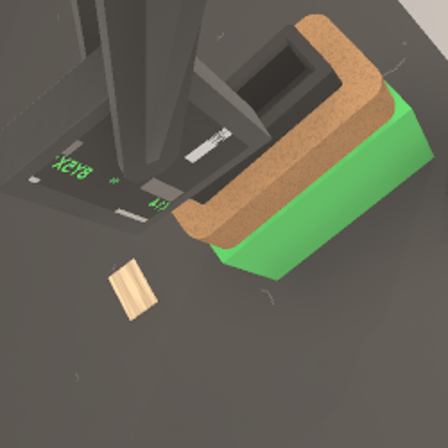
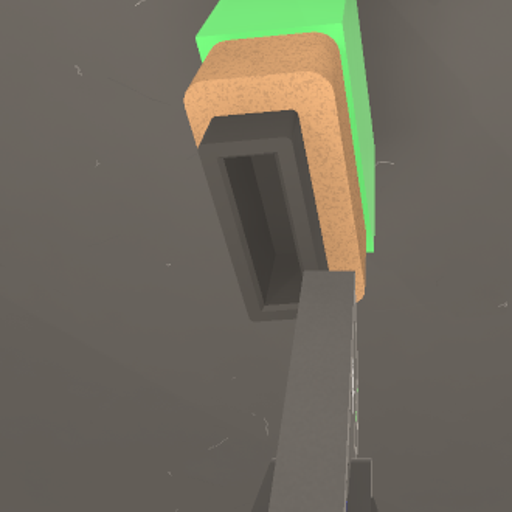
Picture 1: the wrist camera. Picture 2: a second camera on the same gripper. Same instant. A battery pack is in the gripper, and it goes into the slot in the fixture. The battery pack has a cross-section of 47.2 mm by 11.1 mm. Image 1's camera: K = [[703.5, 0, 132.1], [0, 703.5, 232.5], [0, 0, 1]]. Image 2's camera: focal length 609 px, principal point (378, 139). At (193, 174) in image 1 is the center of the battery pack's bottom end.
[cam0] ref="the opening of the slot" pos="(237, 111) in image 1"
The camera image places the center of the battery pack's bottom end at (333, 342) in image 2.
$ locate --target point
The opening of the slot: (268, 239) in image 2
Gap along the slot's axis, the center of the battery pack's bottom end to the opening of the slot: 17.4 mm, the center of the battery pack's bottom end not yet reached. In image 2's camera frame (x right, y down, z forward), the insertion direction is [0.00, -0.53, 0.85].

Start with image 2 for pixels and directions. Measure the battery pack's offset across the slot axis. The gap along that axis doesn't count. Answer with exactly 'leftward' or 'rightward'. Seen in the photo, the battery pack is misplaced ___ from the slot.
rightward
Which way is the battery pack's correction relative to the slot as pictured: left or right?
Left
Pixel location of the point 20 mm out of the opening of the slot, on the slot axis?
(254, 299)
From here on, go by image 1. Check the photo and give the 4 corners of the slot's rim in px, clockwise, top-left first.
(169, 150), (287, 43), (310, 69), (189, 177)
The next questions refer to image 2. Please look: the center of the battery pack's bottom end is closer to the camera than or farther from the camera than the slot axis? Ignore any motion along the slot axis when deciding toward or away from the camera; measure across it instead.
farther
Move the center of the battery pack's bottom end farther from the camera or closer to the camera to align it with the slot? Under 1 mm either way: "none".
closer
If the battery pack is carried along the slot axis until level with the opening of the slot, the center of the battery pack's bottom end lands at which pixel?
(337, 289)
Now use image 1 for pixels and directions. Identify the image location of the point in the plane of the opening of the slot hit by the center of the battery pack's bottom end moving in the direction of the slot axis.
(217, 187)
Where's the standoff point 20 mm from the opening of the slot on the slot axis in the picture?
(211, 90)
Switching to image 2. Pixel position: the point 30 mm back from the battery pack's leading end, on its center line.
(324, 466)
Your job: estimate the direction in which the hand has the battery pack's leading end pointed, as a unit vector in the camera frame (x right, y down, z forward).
[0.00, -0.53, 0.85]
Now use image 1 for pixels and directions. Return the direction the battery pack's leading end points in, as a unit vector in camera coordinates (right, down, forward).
[0.49, 0.16, 0.86]
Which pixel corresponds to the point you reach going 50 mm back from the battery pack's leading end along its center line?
(101, 122)
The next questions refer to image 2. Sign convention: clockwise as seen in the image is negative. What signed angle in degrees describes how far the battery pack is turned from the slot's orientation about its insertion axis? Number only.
-6
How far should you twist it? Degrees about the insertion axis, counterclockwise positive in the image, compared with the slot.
+6
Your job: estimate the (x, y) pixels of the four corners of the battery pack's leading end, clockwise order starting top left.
(303, 269), (355, 269), (358, 404), (315, 404)
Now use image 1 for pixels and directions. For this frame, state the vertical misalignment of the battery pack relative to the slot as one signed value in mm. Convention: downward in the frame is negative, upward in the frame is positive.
-23 mm
